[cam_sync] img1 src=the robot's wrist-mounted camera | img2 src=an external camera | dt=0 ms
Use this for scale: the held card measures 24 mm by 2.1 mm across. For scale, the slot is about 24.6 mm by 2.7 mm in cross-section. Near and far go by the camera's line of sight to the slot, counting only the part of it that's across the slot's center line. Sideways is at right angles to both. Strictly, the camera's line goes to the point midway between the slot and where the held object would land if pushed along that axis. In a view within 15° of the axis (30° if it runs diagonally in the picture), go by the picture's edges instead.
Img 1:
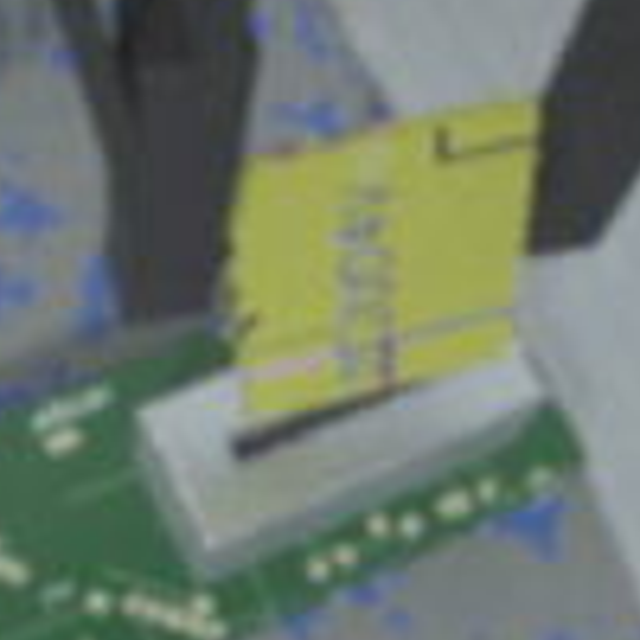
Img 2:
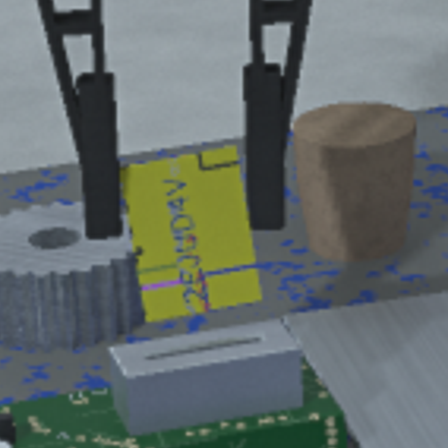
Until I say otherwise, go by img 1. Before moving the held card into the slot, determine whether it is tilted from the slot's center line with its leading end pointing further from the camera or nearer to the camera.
nearer
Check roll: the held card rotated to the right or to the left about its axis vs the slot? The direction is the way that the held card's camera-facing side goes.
left
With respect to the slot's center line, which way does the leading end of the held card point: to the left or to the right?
right
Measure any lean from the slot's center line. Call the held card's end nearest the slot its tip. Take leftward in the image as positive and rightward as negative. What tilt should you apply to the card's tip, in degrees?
13°
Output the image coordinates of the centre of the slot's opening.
[350, 399]
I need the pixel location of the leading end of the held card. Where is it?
[376, 381]
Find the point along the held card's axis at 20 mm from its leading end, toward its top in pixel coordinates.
[377, 238]
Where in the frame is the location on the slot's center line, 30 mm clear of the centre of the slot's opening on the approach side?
[415, 252]
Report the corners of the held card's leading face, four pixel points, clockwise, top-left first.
[242, 403], [498, 341], [506, 360], [248, 423]
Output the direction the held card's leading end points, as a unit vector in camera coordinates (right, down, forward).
[0.21, 0.47, 0.86]
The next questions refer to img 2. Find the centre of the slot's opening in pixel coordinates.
[204, 346]
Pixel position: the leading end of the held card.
[204, 311]
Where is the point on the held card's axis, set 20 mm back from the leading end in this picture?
[187, 215]
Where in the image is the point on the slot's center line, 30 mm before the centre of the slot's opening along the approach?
[196, 210]
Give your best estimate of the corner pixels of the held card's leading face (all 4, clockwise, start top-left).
[146, 320], [262, 300], [262, 302], [146, 322]
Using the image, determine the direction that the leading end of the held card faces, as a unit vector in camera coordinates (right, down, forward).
[0.19, 0.93, 0.31]
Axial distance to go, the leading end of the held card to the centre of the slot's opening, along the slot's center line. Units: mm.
8.7 mm
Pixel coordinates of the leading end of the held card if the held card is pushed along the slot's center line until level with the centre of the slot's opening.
[206, 350]
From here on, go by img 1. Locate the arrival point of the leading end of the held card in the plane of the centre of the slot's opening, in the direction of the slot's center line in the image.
[359, 416]
